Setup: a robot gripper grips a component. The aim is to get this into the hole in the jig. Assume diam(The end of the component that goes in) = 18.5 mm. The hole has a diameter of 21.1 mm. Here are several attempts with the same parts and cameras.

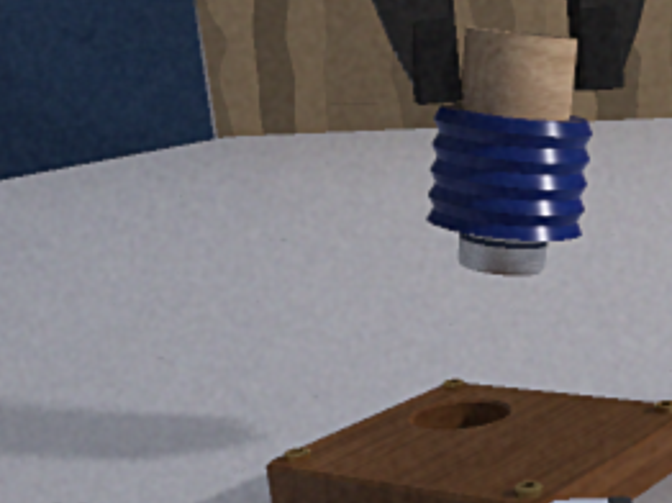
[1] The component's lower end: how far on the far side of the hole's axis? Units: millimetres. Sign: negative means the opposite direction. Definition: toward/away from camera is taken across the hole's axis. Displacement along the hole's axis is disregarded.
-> 1.6
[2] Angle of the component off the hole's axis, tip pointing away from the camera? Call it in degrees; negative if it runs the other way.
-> 1
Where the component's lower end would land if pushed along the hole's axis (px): (513, 406)

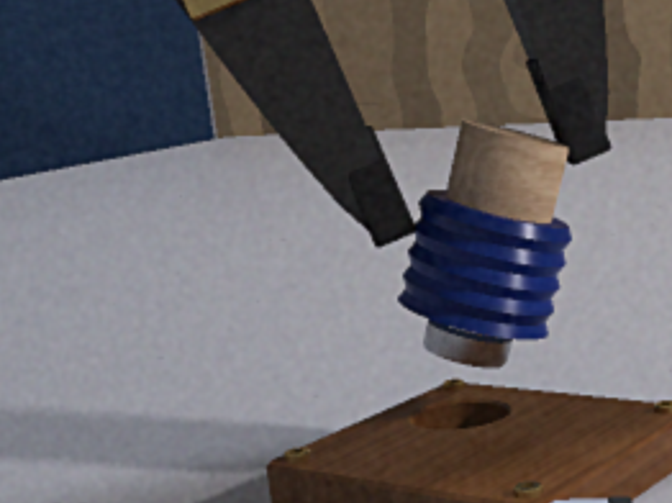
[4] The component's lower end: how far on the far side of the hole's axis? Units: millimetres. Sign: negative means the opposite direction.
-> -0.8
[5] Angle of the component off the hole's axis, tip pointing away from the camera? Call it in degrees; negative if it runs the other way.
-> 0
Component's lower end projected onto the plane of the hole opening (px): (470, 413)

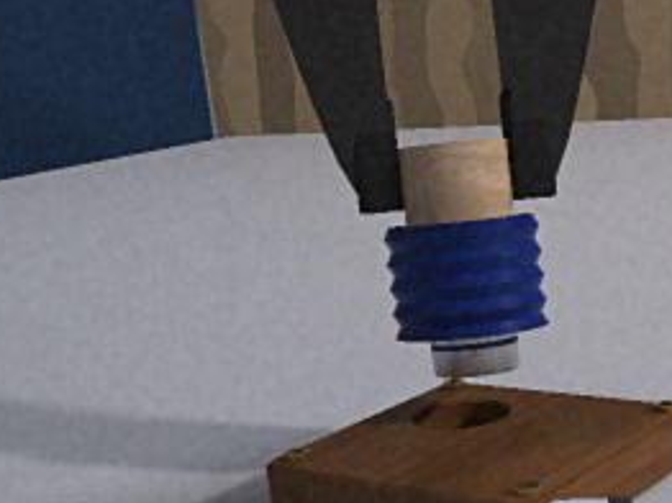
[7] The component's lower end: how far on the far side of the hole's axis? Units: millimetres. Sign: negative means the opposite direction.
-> -2.1
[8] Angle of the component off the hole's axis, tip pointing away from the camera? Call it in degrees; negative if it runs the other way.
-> -7
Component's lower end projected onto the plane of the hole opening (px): (481, 414)
